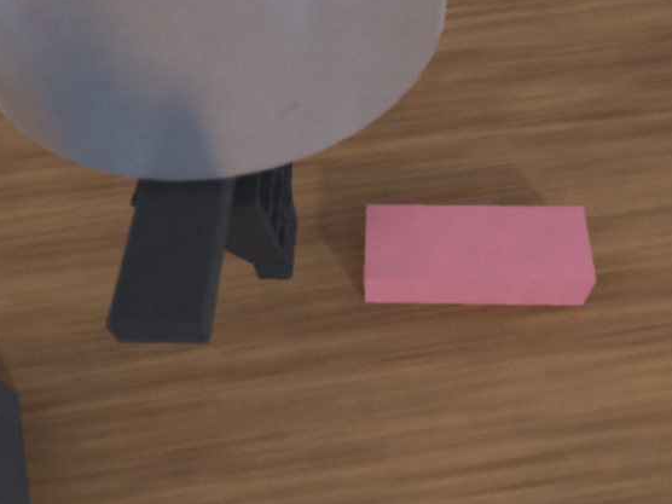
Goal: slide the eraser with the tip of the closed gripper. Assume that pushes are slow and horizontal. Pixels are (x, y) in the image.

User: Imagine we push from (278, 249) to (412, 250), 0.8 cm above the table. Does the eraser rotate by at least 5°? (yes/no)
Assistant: no
